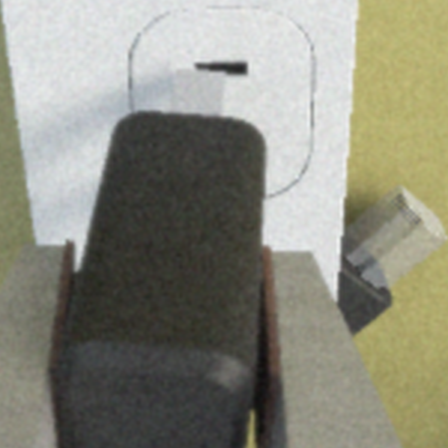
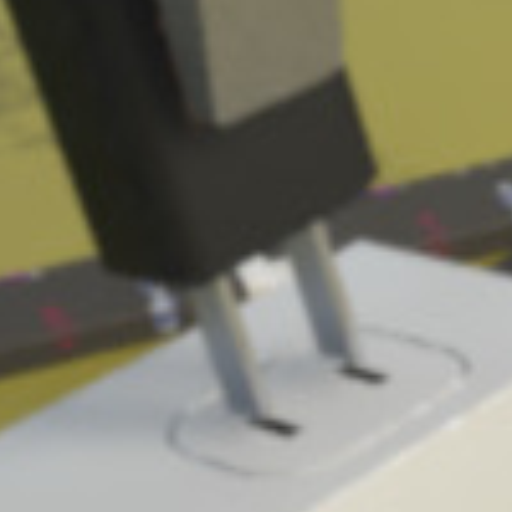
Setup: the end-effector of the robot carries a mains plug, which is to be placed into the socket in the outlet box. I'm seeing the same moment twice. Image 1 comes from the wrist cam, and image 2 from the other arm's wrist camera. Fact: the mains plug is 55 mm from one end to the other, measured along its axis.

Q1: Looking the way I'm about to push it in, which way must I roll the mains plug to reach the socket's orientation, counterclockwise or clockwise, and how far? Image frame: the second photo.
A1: Counterclockwise, 4°.
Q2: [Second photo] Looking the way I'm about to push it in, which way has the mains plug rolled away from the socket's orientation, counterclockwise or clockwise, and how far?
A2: Clockwise, 4°.
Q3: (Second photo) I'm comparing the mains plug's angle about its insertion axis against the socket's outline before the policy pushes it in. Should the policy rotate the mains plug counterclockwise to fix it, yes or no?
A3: Yes.
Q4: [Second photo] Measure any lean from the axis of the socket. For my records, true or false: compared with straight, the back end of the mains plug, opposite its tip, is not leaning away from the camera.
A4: False
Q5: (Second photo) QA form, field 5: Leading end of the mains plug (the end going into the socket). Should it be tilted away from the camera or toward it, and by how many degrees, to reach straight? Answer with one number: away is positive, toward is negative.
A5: 2°
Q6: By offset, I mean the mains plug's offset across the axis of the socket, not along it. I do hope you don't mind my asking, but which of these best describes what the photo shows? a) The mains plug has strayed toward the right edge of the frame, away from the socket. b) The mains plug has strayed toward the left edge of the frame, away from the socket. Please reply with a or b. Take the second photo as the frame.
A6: b
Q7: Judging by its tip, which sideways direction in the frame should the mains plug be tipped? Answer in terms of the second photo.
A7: Left
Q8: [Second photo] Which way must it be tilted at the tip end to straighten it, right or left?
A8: left
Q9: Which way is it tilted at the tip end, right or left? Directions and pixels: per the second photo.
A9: right
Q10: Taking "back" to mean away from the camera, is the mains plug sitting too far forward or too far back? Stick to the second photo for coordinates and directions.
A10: too far back
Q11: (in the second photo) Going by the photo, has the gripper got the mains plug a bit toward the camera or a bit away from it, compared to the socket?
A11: A bit away from the camera, 2 mm.
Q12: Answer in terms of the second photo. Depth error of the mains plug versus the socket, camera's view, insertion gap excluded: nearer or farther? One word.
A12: farther
